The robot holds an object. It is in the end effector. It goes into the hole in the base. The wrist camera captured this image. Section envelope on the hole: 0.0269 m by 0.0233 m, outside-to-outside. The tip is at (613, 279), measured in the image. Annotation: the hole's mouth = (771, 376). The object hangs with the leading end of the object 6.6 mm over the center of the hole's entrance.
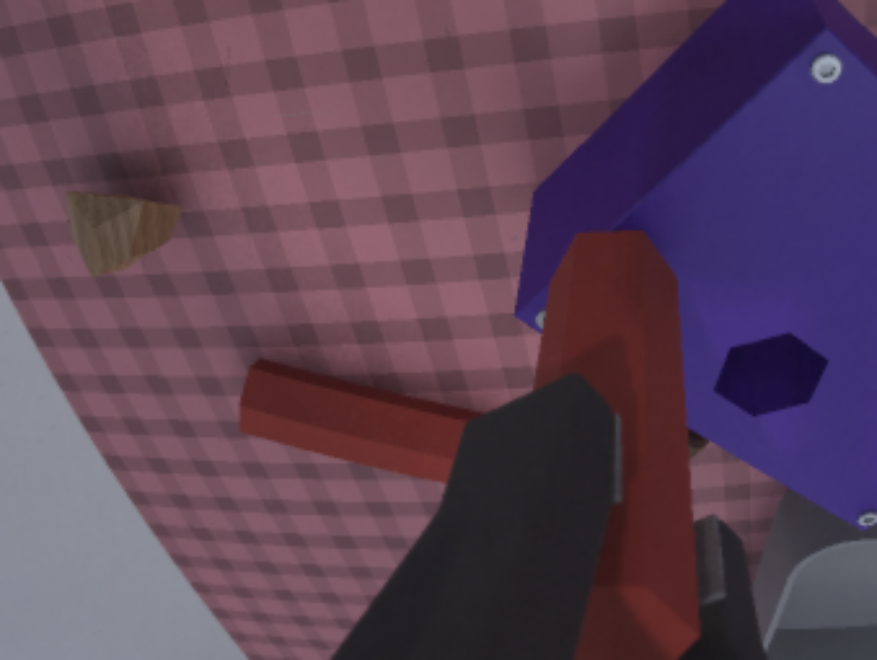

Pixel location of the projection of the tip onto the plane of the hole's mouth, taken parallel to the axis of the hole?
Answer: (613, 259)

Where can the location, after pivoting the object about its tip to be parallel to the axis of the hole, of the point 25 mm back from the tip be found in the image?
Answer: (612, 367)

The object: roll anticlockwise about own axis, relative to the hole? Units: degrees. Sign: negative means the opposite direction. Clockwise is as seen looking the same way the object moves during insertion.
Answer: -15

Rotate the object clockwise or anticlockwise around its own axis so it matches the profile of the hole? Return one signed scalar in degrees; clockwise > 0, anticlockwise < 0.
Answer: -15

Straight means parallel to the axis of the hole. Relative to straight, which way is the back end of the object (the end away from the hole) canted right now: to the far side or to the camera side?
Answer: Camera side

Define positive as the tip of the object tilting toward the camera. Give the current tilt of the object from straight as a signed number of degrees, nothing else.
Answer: -6

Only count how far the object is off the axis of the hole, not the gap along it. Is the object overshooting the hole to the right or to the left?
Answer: left

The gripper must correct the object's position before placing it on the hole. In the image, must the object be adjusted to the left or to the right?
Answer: To the right

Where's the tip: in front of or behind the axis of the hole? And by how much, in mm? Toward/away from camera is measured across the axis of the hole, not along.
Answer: 37.4 mm in front
